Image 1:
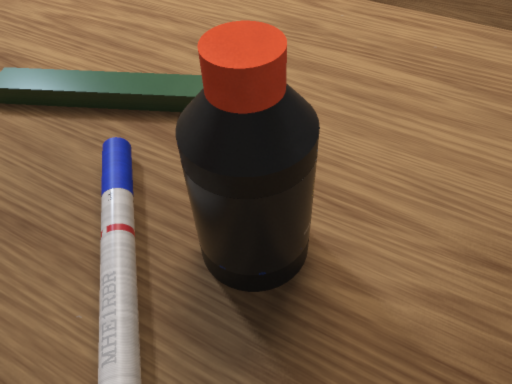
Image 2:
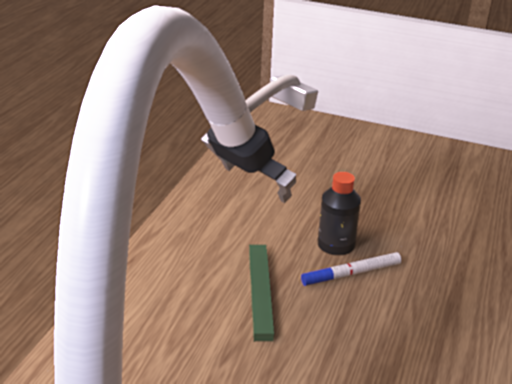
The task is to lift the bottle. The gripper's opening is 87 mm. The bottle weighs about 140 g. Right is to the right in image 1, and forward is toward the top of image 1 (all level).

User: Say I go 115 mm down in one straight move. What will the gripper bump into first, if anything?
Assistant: Nothing
